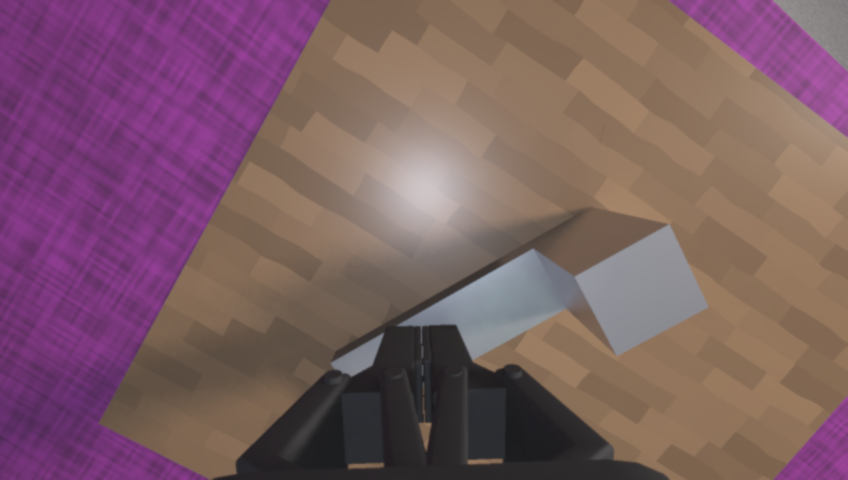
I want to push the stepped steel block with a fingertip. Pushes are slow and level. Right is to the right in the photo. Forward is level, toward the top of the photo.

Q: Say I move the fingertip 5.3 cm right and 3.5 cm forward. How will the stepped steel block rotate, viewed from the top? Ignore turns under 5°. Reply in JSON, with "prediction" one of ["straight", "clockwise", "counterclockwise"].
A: {"prediction": "clockwise"}

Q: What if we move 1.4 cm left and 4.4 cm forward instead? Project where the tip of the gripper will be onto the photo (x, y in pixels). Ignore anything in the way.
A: (378, 228)
